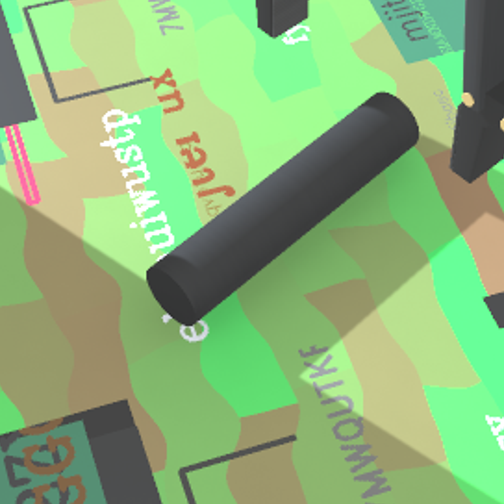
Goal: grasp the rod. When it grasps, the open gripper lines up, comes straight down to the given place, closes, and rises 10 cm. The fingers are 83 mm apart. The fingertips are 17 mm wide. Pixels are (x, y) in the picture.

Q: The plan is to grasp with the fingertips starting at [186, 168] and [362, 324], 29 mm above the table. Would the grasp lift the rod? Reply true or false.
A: false
